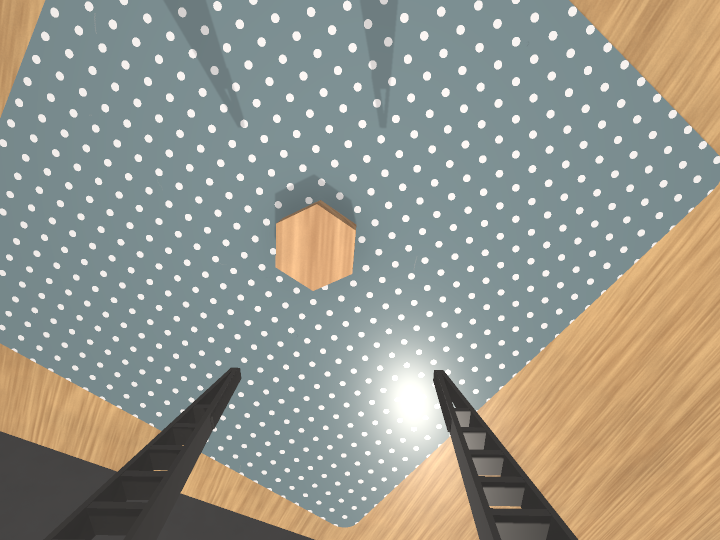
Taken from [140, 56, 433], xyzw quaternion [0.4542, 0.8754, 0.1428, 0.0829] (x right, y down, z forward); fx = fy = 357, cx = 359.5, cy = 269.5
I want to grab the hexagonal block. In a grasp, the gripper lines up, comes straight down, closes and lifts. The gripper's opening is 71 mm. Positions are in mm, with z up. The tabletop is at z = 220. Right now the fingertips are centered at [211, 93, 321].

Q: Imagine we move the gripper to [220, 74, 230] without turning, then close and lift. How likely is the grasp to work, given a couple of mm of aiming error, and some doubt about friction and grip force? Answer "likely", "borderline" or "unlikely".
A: unlikely

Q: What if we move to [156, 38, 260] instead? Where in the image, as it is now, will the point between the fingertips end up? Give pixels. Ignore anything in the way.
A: [313, 153]

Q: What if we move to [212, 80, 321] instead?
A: [304, 358]

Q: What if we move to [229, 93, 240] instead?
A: [331, 313]

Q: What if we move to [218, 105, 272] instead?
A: [355, 337]

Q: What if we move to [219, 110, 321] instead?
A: [361, 410]

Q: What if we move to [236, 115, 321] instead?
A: [347, 444]

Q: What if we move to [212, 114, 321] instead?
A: [382, 403]
